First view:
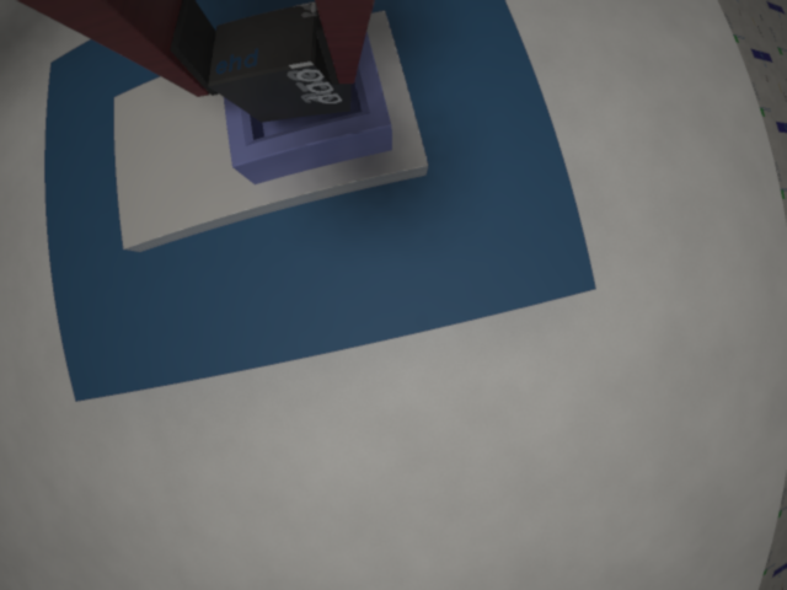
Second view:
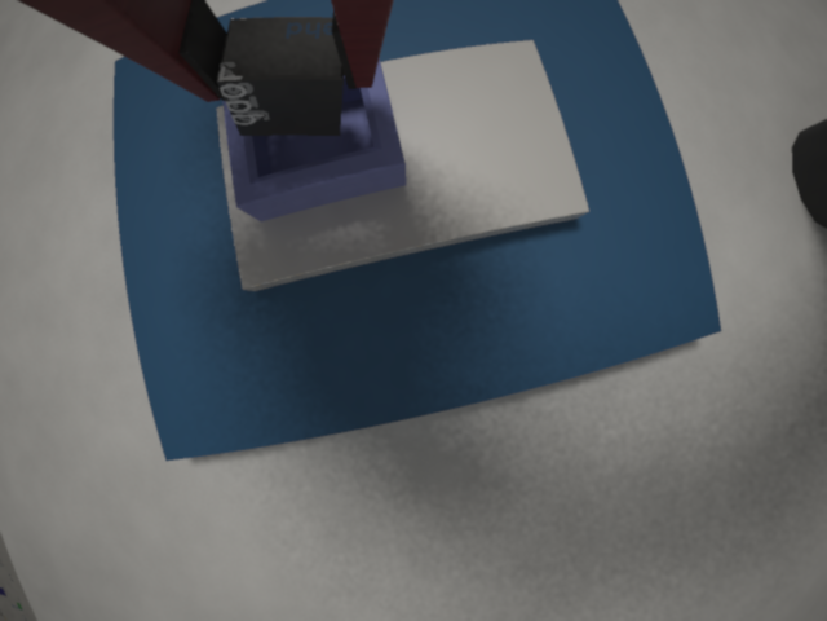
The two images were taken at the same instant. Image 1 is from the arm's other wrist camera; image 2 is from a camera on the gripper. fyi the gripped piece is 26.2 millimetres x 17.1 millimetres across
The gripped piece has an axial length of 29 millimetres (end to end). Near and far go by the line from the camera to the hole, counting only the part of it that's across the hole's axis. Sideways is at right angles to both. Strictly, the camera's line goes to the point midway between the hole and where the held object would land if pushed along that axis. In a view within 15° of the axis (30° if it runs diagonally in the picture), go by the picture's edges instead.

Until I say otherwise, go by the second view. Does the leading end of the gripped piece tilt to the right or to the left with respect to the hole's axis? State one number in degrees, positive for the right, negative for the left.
-10
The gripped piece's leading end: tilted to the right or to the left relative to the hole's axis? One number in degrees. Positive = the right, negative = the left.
-10
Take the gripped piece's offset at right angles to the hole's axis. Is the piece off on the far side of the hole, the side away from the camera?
Yes
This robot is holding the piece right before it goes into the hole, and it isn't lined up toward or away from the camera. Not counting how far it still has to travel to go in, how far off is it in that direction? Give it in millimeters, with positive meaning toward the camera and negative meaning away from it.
-3.8 mm
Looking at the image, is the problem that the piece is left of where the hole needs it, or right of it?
It's left of it.
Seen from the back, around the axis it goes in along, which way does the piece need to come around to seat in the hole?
Counterclockwise
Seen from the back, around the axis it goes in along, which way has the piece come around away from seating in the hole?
Clockwise
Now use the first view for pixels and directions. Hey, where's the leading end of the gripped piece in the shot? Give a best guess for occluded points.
[306, 89]
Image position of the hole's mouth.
[298, 88]
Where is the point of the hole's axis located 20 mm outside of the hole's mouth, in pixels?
[282, 53]
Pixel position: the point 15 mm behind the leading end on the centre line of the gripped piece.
[284, 67]
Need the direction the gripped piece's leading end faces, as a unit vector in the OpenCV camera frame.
[0.18, -0.05, 0.98]
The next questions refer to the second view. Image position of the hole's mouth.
[306, 121]
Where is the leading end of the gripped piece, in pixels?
[292, 108]
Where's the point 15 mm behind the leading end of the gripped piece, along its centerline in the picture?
[288, 78]
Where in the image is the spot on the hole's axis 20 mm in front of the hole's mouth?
[287, 87]
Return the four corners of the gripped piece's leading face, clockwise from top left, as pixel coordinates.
[250, 84], [340, 84], [337, 134], [243, 134]
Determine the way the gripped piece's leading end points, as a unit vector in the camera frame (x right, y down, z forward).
[-0.18, 0.05, 0.98]
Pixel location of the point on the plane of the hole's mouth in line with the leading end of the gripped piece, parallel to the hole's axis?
[295, 113]
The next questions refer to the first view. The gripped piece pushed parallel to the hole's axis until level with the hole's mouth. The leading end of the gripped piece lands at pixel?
[308, 95]
